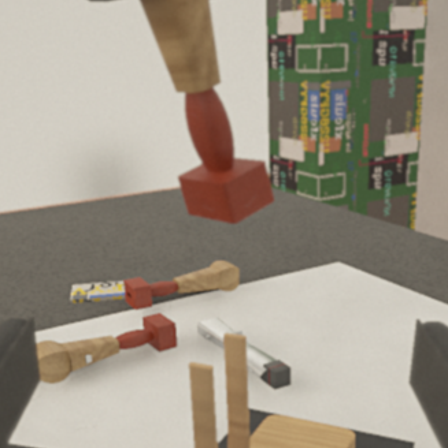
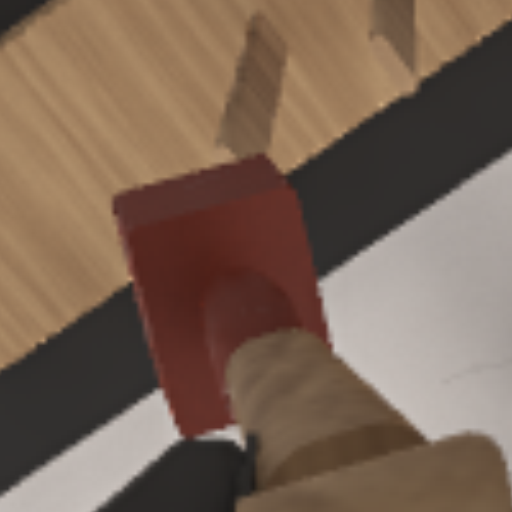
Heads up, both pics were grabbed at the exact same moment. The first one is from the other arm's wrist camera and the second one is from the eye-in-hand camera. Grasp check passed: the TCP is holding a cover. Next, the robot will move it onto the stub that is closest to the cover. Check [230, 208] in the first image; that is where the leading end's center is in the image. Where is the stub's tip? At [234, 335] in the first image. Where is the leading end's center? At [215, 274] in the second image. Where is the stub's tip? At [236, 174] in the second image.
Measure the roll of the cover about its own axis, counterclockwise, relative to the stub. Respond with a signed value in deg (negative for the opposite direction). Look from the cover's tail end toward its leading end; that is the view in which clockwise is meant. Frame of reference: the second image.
-24

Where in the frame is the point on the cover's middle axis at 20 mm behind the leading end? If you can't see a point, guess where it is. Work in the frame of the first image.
[207, 119]

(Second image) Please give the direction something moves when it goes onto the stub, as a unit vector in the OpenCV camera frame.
[0.00, -0.37, 0.93]

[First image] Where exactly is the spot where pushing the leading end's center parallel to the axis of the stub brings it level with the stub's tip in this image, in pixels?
[236, 338]

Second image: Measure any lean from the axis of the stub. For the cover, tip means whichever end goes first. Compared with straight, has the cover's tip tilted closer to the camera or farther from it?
Farther from the camera.

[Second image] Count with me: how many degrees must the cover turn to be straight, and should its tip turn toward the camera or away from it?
5 degrees, toward the camera.

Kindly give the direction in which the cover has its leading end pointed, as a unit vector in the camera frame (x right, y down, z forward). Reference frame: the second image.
[-0.25, -0.34, 0.91]

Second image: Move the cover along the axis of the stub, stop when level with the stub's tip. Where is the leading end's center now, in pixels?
[243, 155]

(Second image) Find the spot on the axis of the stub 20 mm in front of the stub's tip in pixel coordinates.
[218, 247]

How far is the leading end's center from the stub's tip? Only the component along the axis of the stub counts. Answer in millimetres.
31.2 mm

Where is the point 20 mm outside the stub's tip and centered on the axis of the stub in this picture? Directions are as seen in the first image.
[231, 254]

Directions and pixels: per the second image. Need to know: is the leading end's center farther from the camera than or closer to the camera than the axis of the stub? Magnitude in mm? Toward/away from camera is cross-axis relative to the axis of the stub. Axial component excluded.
1.8 mm closer

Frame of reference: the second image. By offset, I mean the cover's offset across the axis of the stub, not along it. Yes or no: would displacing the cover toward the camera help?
No

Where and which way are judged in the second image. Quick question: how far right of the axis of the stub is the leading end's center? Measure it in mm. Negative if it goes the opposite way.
+0.2

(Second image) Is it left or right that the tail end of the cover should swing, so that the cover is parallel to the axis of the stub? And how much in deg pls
14° left

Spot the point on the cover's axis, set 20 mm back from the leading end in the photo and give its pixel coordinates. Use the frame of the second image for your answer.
[266, 367]

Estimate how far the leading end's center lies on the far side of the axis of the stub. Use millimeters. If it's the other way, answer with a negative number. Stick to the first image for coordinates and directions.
-1.8

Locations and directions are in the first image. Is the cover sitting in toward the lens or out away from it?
in
